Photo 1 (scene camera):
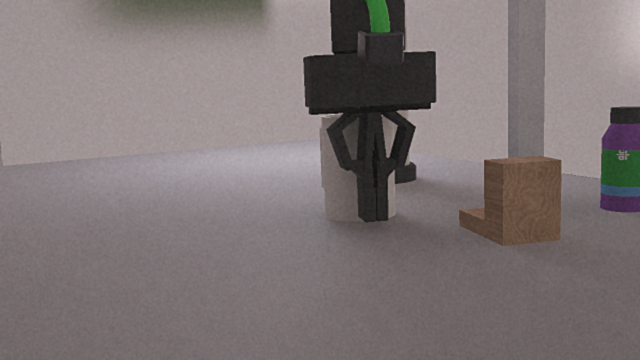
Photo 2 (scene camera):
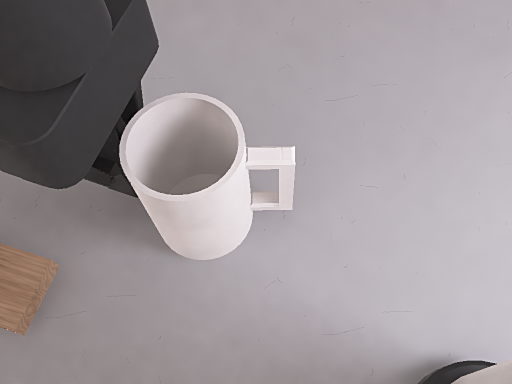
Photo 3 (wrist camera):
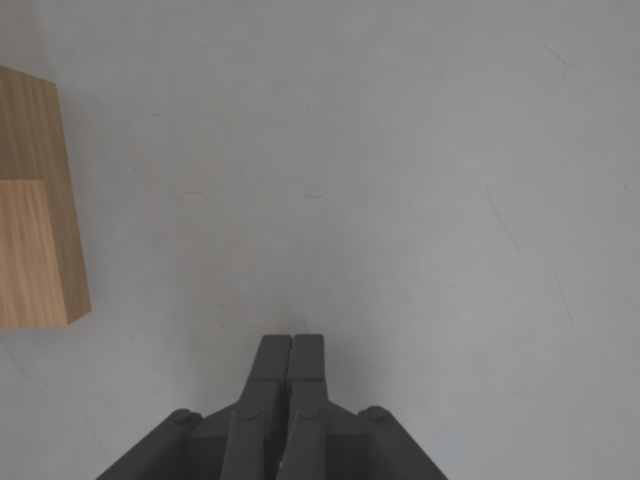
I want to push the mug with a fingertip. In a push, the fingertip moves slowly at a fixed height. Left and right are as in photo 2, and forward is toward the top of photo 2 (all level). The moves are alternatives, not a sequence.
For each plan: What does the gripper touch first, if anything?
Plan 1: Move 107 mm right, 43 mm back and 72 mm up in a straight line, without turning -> The mug
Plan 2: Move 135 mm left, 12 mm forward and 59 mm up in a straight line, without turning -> Nothing
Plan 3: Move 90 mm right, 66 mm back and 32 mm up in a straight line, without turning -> The mug
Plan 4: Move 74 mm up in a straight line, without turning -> Nothing
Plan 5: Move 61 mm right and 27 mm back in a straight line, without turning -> The mug
